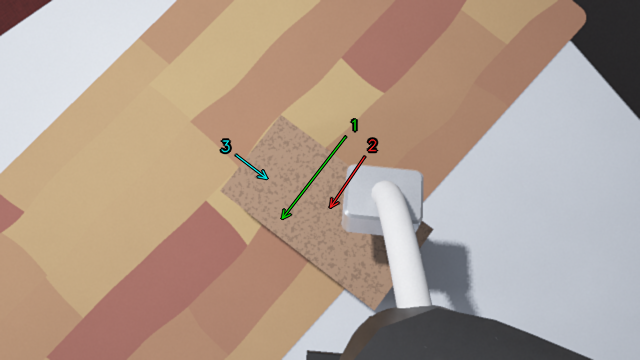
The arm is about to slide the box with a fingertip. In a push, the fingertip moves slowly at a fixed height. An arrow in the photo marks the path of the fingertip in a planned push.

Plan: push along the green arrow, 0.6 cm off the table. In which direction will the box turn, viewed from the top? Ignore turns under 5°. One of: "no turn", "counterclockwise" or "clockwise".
counterclockwise
